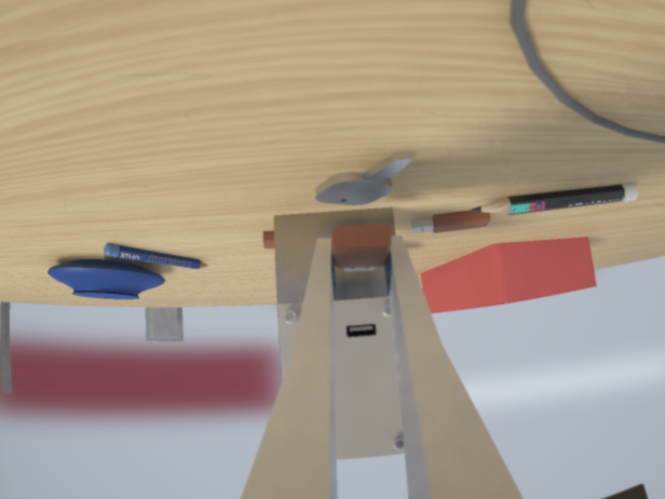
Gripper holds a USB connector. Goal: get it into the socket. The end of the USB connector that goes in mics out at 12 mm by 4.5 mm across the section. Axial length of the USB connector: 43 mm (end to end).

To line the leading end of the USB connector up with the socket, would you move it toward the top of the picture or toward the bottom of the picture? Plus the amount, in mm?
26 mm down
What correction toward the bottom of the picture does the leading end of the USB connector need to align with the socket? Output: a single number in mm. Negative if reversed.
+26
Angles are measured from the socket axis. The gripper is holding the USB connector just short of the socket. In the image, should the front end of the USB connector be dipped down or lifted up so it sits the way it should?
up
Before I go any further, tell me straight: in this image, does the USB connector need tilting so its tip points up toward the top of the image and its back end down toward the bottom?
Yes
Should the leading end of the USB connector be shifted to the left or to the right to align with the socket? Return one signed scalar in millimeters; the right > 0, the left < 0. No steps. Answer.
+1
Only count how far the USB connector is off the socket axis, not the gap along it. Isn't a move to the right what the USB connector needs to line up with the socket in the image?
Yes
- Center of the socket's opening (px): x=361, y=330
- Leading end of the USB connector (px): x=359, y=265
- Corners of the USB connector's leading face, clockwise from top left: x=344, y=260, x=374, y=259, x=374, y=270, x=344, y=271
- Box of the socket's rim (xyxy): [346, 323, 376, 337]
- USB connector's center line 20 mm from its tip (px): x=360, y=253
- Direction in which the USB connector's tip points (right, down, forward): [0.00, 0.35, 0.94]
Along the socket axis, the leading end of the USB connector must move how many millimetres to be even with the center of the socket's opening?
Hard to tell from nearly end-on: roughly 0 to 19 mm. A side view would help.
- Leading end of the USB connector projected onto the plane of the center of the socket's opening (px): x=358, y=269
